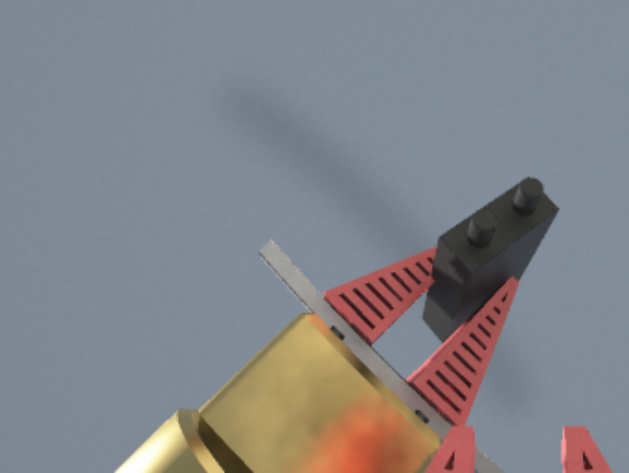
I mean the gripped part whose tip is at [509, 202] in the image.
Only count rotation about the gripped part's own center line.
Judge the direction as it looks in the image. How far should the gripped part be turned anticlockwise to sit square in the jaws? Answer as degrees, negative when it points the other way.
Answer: 9
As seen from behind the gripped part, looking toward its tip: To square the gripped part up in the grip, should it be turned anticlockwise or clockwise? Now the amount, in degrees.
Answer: clockwise, 9 deg
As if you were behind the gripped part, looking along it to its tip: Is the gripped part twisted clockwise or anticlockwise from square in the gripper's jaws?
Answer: anticlockwise
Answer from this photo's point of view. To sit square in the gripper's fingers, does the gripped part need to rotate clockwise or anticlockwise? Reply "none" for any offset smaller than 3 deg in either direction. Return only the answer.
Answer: anticlockwise
